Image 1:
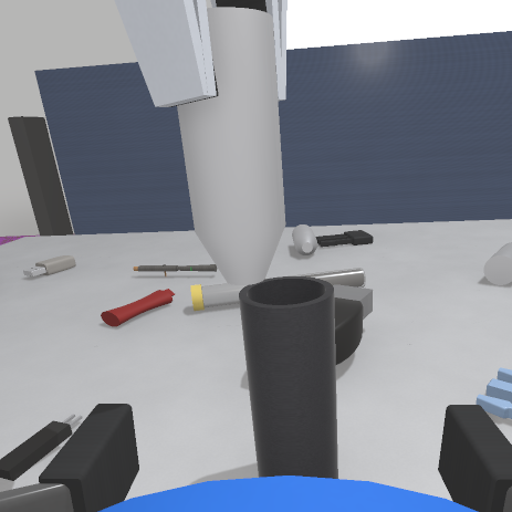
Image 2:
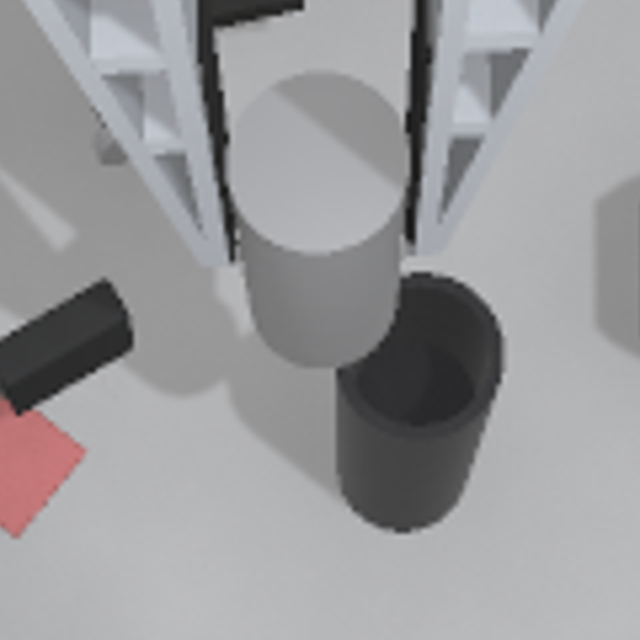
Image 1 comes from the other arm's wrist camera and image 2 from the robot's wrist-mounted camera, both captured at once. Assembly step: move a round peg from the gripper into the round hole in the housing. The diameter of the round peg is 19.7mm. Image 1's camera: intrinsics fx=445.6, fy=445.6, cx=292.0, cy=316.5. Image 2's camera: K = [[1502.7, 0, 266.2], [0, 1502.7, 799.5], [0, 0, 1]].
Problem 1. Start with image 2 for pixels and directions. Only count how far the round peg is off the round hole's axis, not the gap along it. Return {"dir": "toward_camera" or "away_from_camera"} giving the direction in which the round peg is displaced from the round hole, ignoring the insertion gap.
{"dir": "away_from_camera"}

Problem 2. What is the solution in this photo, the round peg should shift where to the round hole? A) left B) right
B
